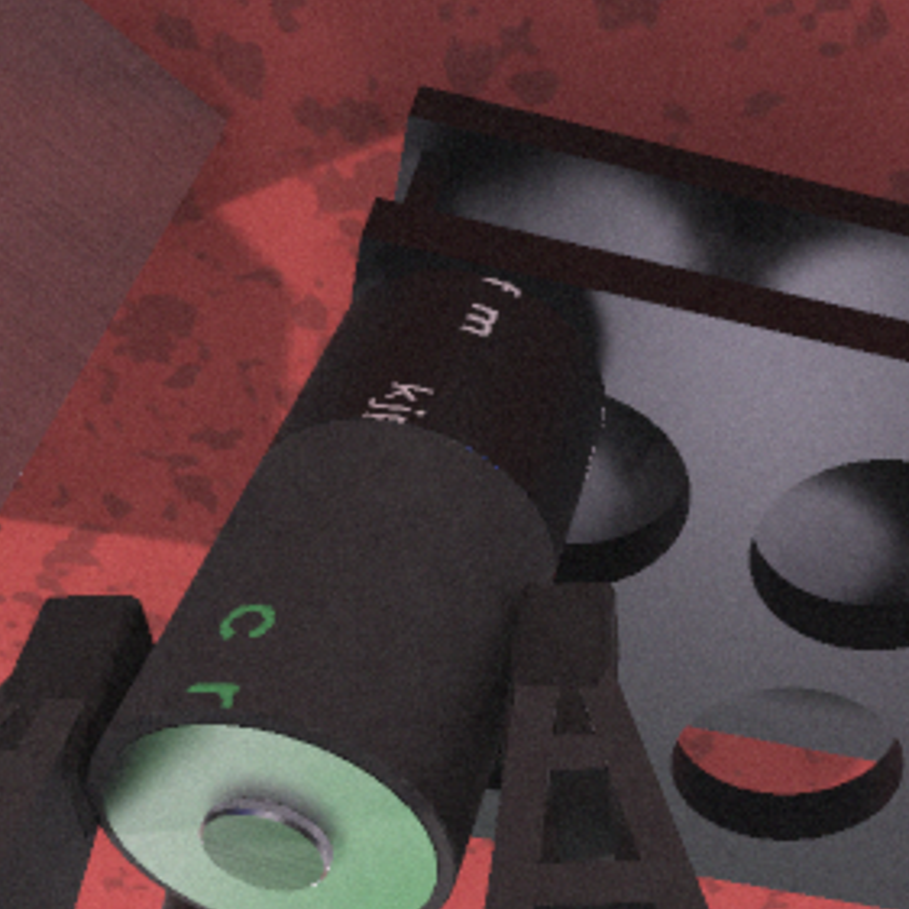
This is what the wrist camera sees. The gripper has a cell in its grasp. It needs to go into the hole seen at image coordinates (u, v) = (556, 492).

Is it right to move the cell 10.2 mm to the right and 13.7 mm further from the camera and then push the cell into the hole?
No. Tilt the cell's rear end 7° to the right and 3° nearer to the camera, pivoting on its leading end. Then make that move, and slide it straight in.
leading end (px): [470, 382]
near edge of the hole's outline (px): [579, 388]
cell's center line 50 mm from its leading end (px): [269, 837]
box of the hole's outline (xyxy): [421, 385, 689, 588]
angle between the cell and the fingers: 10°
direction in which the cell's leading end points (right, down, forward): [0.14, -0.60, 0.79]
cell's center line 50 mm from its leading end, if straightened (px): [359, 829]
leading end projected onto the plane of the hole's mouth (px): [474, 365]
